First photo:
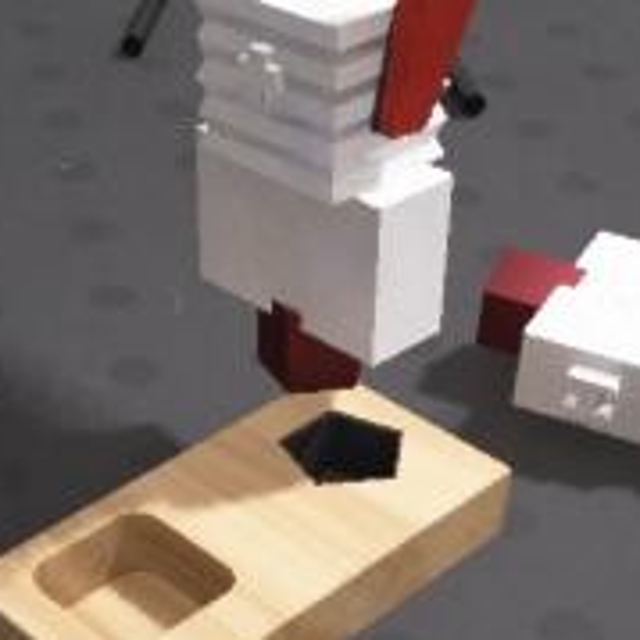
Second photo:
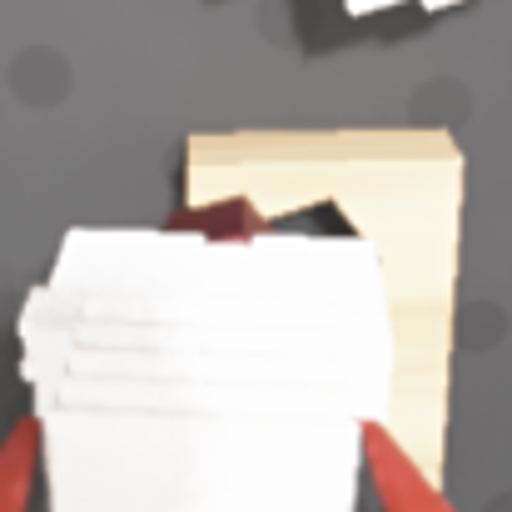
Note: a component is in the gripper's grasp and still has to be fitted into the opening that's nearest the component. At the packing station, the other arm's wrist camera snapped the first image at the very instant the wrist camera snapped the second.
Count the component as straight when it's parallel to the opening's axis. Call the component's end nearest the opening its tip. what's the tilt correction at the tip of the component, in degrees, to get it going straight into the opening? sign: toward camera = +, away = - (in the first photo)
-2°
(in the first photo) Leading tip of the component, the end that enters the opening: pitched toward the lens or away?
Toward the lens
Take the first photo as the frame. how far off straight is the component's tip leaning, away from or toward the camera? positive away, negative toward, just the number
-2°
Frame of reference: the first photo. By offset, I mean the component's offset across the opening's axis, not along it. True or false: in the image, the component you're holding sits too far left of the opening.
True
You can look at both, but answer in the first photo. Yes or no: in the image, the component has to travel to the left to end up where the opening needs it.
No
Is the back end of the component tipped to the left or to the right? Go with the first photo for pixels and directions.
left
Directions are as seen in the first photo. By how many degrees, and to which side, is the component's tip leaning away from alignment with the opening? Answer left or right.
2 degrees, right
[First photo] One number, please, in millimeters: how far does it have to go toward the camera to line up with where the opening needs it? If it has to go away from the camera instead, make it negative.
+13.1 mm
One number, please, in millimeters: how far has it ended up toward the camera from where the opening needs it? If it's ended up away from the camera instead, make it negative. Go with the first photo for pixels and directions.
-13.1 mm
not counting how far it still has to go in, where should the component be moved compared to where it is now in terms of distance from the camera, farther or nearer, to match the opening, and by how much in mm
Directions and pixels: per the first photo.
nearer, 13.1 mm
